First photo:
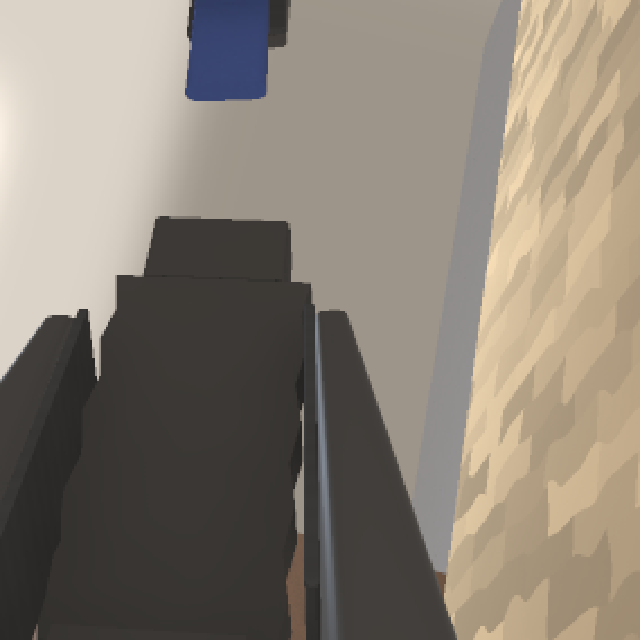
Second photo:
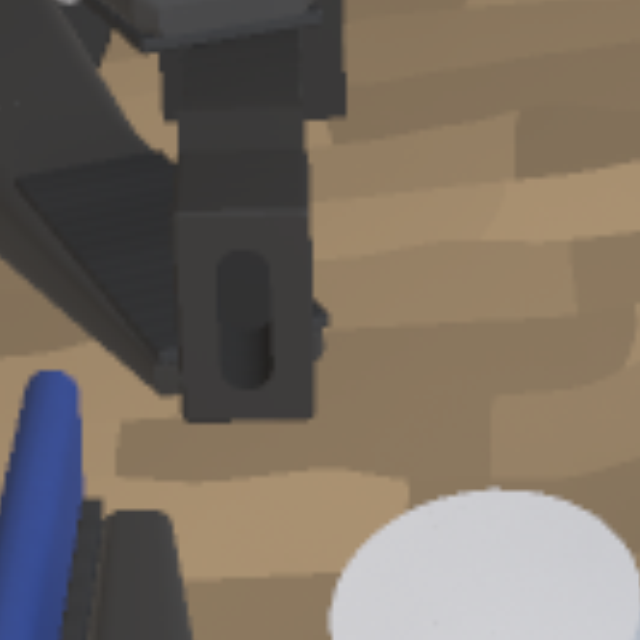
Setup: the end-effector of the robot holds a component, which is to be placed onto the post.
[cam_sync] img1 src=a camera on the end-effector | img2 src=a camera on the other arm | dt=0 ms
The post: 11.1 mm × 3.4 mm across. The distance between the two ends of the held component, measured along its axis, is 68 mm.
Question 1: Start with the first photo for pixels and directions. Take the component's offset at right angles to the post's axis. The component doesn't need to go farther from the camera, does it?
No, it doesn't.

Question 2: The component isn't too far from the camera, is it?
Yes, it is.

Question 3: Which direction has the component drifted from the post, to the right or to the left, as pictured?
It has drifted to the right.

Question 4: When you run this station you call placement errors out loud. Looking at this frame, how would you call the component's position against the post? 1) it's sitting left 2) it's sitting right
2

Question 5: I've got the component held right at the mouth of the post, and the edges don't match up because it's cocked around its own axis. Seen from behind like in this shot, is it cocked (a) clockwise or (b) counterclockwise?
a

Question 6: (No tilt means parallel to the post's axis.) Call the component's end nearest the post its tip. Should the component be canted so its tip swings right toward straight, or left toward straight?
Left

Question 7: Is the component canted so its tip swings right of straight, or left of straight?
Right
